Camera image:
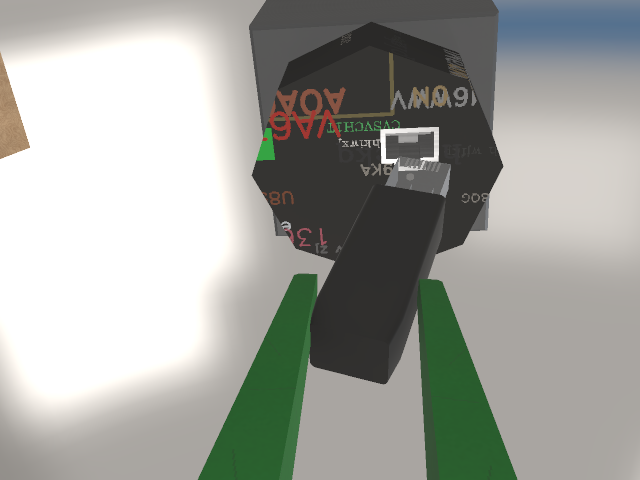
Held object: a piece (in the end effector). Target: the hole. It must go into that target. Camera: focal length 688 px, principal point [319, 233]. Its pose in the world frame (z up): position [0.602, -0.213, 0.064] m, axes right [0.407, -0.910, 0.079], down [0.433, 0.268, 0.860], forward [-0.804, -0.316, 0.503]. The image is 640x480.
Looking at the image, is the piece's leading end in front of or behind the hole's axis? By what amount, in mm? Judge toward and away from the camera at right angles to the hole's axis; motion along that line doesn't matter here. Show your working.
Leading end at [423, 172], hole at [409, 145]
Gap along the axis ≈ 18.0 mm
Pushed straight in, it lands at [420, 140]
Its miss has a component of 3.8 px toward the viewer
Scale that way ≈ 3.75 px/mm
Offset = 3.8 / 3.75 = 1.0 mm
Answer: in front, 1.0 mm
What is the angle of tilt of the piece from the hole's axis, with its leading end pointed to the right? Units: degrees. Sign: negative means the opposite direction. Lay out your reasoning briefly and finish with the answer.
Leading end at [423, 172]
50 mm back along its center line: [359, 328]
If it were straight, that would be at [439, 306]
The difference has a component of 83.1 px to the left
At about 6.05 px/mm, that's 83.1 / 6.05 = 13.7 mm
Its back end leans asin(13.7 / 50) = 16° that way, so its leading end points to the right
Answer: +16
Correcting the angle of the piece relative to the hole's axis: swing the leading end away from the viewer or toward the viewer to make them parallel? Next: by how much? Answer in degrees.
away, 6°
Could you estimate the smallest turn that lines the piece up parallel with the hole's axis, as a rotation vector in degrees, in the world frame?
[-3, 6, -15]
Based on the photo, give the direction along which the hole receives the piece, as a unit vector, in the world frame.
[-0.88, -0.48, 0.00]
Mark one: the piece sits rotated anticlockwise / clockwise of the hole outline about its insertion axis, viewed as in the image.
clockwise
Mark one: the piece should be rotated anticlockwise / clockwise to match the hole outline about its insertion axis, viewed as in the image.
anticlockwise
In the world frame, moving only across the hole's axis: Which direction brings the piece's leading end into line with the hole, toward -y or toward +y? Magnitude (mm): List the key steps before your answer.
Move to the right ≈ -2.7 mm, along [0.48, -0.87, -0.08]
Move away from the viewer ≈ 1.0 mm, along [0.04, -0.07, 1.00]
y: -2.7 × -0.87 + 1.0 × -0.07 = 2.3 mm
Answer: +y, 2.3 mm
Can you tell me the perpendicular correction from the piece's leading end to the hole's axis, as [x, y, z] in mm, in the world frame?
[-1.3, 2.3, 1.2]
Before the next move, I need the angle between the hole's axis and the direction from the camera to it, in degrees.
23°
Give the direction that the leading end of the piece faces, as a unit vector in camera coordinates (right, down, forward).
[0.33, -0.60, 0.73]
